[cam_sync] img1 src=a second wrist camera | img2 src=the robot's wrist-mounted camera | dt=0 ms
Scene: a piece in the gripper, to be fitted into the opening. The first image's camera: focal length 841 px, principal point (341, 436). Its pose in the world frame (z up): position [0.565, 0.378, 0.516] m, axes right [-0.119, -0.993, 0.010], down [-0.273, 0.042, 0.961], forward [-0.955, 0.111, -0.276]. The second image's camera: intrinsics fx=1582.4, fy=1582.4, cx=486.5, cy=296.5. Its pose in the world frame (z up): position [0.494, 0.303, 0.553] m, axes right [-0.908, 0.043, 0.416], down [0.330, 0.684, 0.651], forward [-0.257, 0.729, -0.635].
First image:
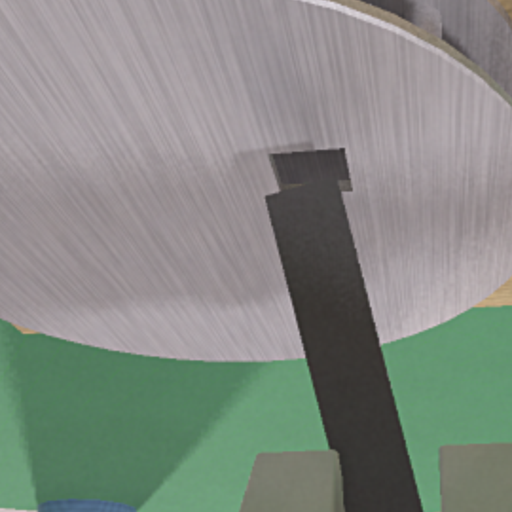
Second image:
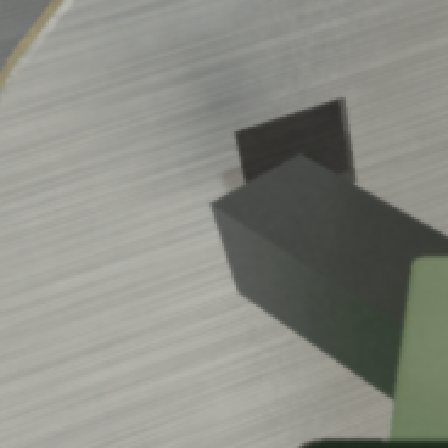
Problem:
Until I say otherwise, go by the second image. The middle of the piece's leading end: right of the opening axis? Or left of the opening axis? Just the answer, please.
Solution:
left

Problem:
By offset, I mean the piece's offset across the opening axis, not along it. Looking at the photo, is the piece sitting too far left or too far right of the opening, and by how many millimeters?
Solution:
Too far left, 4.7 mm

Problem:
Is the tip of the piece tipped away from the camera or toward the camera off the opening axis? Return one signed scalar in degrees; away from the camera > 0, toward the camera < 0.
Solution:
8.2

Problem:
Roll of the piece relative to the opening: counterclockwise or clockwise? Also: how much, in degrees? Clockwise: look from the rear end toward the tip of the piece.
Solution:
0.0°

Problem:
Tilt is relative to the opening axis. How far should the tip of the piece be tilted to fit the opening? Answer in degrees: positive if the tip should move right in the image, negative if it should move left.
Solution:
+19.0°

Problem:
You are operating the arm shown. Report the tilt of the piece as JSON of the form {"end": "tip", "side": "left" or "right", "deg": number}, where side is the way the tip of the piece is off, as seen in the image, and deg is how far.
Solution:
{"end": "tip", "side": "left", "deg": 19.0}

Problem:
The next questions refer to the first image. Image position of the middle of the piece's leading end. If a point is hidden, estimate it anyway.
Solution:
(304, 196)

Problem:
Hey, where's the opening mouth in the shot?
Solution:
(311, 173)

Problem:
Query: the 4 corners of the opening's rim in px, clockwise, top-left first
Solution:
(267, 154), (344, 147), (352, 191), (281, 196)

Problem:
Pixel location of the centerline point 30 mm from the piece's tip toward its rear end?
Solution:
(365, 432)

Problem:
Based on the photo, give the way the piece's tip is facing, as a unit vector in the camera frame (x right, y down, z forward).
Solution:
[-0.25, -0.97, 0.01]

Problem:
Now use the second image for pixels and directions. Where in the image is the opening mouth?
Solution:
(297, 158)

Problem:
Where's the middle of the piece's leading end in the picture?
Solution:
(268, 223)

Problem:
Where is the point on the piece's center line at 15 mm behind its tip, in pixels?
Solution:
(377, 291)

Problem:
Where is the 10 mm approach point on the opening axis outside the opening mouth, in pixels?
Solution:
(339, 231)

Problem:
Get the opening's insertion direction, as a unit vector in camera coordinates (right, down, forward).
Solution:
[-0.42, -0.65, 0.64]

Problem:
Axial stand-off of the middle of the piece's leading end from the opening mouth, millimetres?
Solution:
6.3 mm

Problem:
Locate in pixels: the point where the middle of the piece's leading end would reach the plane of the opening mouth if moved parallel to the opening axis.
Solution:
(244, 176)

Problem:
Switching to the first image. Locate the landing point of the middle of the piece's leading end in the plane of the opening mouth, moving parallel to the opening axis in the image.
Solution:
(304, 151)

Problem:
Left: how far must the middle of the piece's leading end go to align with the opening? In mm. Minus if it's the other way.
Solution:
-0.9
